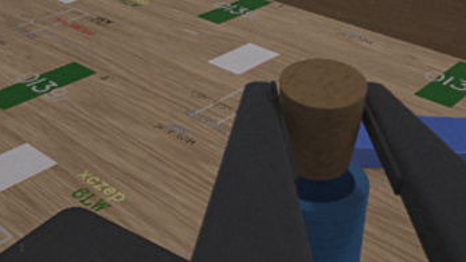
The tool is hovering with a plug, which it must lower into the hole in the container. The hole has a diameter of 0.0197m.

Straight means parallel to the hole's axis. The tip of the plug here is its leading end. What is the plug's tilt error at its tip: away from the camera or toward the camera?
The tip is off by 8° away from the camera.
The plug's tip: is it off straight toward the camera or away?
Away, by 8°.
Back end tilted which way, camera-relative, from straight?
Toward the camera.
